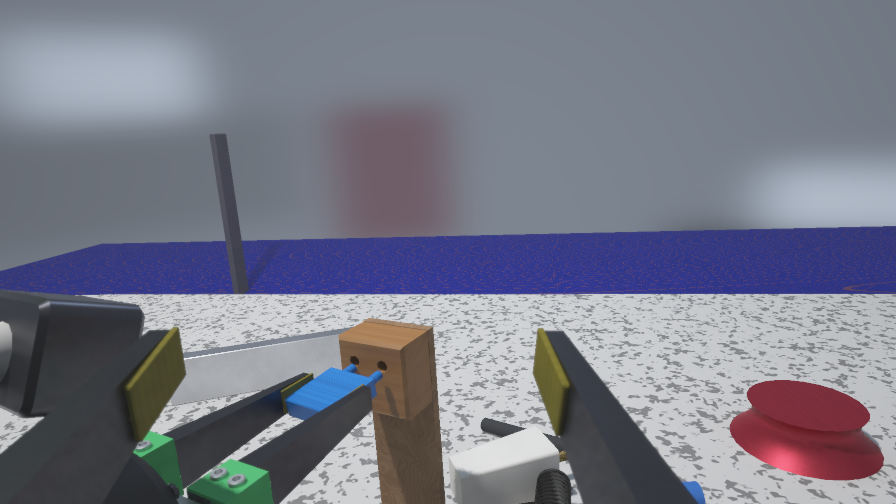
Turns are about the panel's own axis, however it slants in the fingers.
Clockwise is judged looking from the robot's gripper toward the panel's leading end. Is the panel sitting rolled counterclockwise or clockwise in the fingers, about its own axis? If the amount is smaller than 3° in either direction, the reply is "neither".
neither
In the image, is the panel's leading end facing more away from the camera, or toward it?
Away
